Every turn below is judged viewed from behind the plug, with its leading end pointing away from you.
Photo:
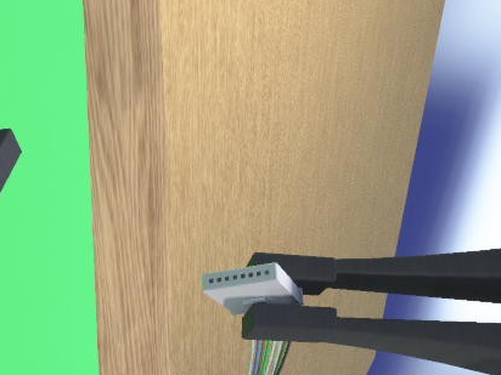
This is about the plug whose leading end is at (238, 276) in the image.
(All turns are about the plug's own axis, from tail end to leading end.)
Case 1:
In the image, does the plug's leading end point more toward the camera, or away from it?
Toward
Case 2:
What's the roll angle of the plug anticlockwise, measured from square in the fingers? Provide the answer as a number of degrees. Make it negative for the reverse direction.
-6
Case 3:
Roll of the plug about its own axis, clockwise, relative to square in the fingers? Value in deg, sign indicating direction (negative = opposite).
6
